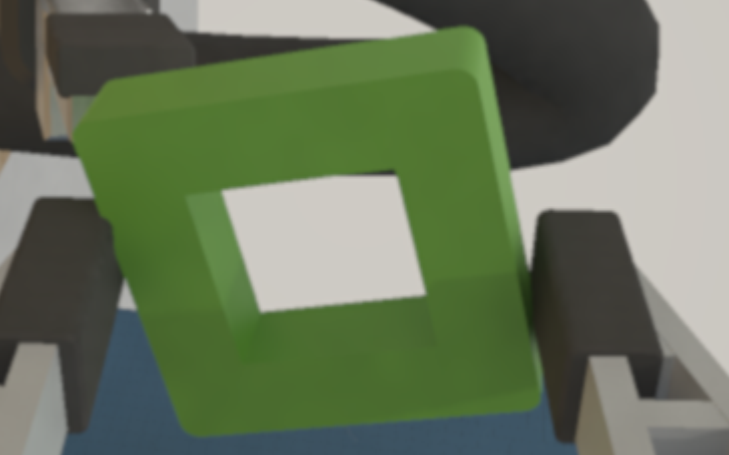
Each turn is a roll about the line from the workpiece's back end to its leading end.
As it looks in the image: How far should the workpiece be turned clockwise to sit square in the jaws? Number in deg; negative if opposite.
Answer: 15.0
